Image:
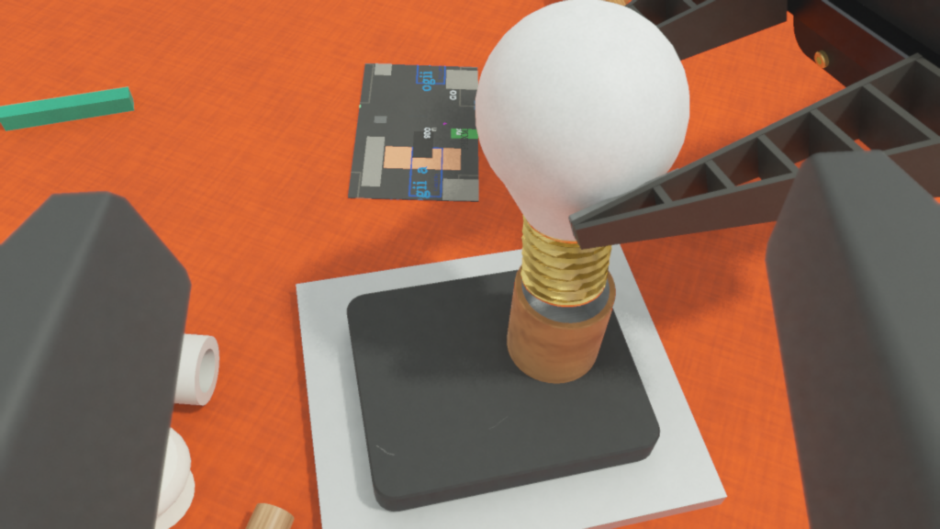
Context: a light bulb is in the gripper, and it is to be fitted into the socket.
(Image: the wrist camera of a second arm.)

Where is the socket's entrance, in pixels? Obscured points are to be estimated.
(565, 285)
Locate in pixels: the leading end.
(563, 278)
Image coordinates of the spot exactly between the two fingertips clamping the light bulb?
(535, 168)
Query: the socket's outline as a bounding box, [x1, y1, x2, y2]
[522, 251, 609, 322]
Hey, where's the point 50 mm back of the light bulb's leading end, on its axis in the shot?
(578, 135)
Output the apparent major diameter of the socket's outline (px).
89 px
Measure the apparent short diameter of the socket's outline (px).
70 px
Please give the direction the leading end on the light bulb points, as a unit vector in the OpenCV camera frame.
[0.00, 0.74, 0.67]
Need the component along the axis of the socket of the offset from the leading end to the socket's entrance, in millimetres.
5.9 mm
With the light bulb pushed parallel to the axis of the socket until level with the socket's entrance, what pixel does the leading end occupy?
(560, 289)
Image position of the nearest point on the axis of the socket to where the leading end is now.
(568, 274)
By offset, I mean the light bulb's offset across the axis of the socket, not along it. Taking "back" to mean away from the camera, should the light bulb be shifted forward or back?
back
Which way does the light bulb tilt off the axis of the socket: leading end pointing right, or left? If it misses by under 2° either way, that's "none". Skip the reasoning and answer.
right
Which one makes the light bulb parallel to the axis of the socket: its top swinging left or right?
right
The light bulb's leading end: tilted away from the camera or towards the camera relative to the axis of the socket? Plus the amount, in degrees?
towards, 10°
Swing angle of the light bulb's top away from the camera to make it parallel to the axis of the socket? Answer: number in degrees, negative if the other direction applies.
-10
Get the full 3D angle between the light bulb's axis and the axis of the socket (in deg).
11°
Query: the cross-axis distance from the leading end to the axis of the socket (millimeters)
2.2 mm
